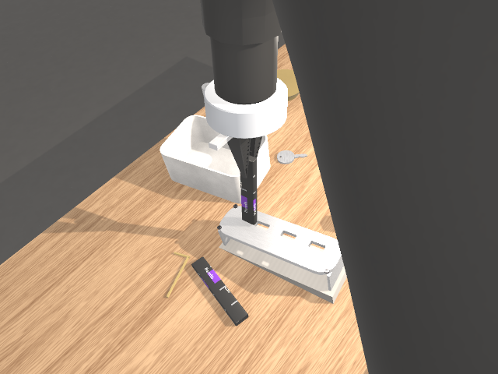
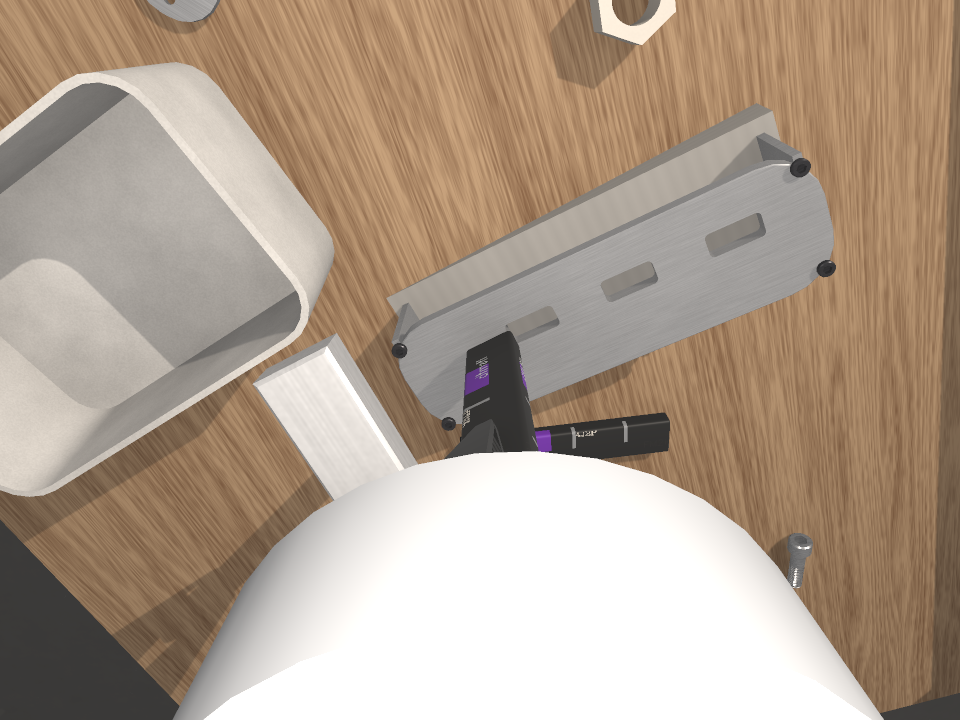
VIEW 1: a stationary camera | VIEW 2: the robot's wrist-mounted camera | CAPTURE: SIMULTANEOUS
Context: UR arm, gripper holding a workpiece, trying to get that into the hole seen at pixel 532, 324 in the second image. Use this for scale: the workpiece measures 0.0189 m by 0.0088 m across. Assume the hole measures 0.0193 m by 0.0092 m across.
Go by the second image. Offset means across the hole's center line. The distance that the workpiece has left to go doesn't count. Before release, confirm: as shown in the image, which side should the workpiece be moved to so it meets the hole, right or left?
Right
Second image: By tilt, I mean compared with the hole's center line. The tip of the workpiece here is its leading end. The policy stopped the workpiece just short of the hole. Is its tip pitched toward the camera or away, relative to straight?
Its tip is pitched away from the camera.
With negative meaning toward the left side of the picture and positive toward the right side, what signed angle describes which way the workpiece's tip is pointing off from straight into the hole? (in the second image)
-2°
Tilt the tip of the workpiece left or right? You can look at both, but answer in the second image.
Right
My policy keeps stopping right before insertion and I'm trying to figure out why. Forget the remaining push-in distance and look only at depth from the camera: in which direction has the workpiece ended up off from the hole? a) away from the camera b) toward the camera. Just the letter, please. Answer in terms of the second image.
a
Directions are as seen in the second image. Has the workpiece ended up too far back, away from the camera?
Yes
